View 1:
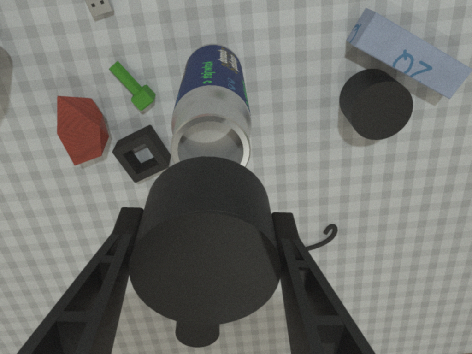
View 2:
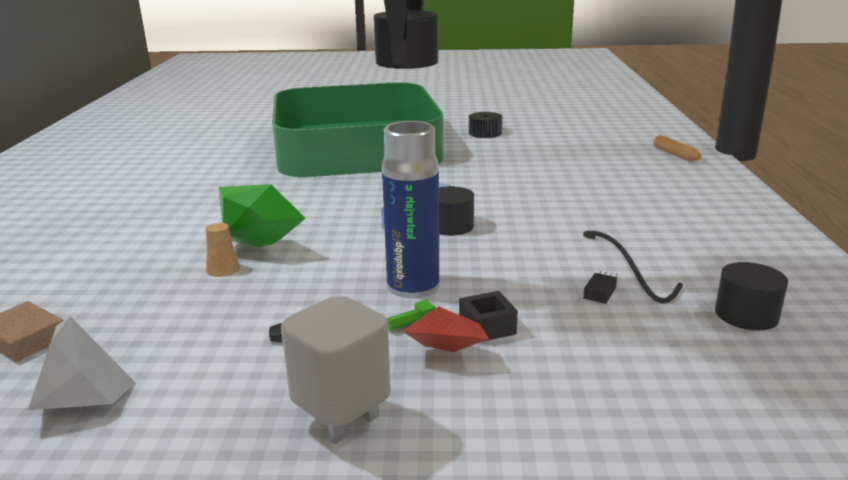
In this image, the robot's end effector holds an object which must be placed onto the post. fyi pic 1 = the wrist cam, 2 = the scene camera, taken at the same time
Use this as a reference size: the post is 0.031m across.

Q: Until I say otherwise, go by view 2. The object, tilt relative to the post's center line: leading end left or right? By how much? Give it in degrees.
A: 0 deg

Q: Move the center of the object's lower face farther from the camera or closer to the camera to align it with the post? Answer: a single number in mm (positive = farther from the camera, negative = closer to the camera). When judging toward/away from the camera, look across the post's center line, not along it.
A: 0
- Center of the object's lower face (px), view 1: (208, 209)
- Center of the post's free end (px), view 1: (210, 152)
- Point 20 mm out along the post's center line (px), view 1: (209, 178)
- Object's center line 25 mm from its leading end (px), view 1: (205, 268)
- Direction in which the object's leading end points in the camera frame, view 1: [-0.03, -0.51, 0.86]
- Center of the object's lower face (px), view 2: (407, 62)
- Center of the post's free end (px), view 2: (409, 127)
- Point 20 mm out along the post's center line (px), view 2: (408, 94)
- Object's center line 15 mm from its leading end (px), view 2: (406, 36)
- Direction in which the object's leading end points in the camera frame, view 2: [0.02, 0.91, 0.42]
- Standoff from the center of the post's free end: 39 mm
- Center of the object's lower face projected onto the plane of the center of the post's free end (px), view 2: (408, 127)
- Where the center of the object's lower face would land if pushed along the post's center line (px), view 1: (210, 151)

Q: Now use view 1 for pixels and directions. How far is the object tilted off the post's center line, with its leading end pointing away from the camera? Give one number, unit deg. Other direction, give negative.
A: 0

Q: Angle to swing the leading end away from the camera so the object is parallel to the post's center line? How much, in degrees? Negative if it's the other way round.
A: 0
